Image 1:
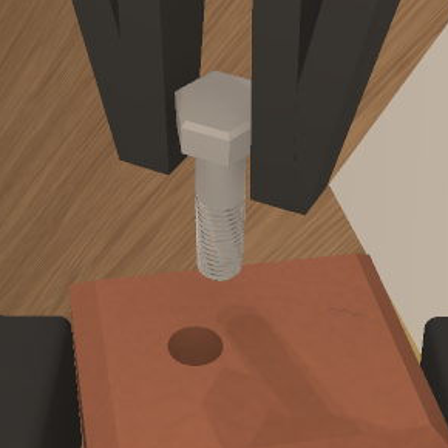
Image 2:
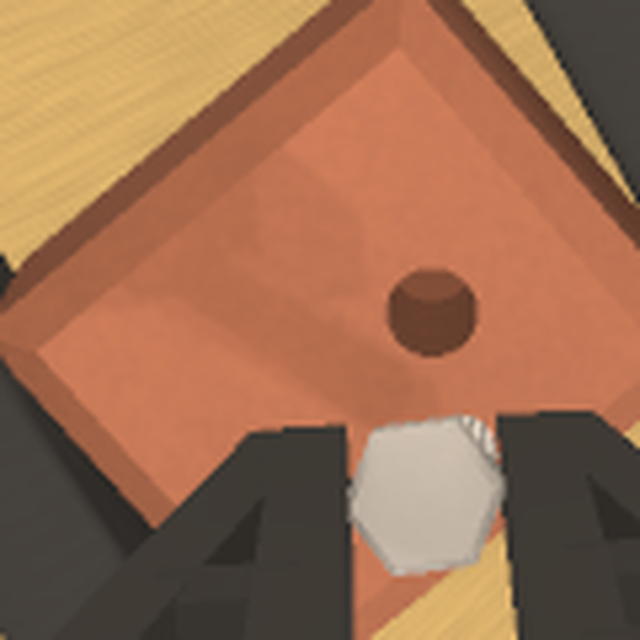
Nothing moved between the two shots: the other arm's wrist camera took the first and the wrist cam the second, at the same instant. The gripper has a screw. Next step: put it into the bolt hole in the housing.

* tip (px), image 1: [219, 263]
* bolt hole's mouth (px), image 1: [195, 345]
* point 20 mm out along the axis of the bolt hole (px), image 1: [198, 146]
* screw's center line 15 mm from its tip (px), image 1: [220, 142]
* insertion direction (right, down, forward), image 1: [-0.02, 0.77, 0.64]
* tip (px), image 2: [458, 453]
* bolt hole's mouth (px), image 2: [432, 312]
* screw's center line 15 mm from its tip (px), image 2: [431, 488]
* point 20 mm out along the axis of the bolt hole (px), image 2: [433, 429]
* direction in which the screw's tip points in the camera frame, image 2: [0.09, 0.00, 1.00]
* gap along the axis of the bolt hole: 4 mm
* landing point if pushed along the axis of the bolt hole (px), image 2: [457, 430]
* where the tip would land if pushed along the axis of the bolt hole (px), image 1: [218, 297]

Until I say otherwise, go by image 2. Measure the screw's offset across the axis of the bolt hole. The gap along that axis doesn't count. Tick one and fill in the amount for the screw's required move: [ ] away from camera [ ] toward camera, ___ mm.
Toward camera, 6 mm

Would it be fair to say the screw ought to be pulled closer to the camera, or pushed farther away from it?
pulled

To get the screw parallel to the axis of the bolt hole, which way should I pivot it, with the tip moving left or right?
left

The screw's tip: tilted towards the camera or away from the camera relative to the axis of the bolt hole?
away

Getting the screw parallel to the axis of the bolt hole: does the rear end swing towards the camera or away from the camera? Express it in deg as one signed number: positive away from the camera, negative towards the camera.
12

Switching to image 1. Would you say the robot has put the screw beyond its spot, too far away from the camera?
Yes

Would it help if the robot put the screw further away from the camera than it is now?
No

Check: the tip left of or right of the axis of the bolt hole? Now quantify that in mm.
right, 2 mm
